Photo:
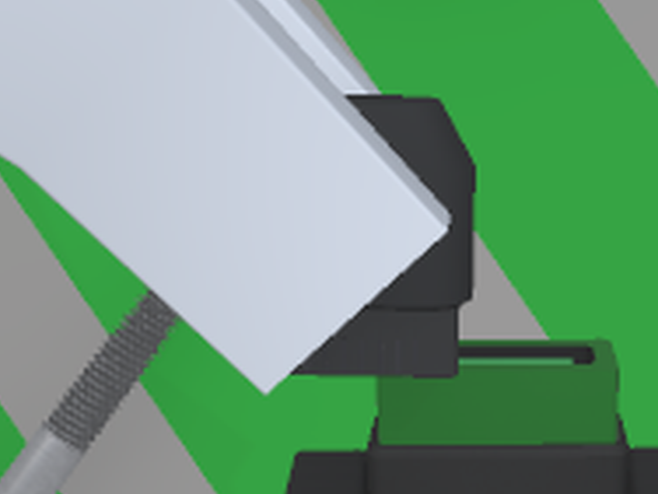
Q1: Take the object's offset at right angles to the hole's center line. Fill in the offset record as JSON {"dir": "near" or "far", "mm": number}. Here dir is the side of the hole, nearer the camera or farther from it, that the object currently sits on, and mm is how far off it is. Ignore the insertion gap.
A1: {"dir": "near", "mm": 9.8}
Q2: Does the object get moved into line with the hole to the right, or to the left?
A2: right
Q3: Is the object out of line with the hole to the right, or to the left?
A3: left
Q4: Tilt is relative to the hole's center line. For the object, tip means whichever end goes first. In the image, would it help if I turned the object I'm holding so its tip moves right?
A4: Yes
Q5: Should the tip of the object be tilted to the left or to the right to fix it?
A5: The tip should be tilted to the right.
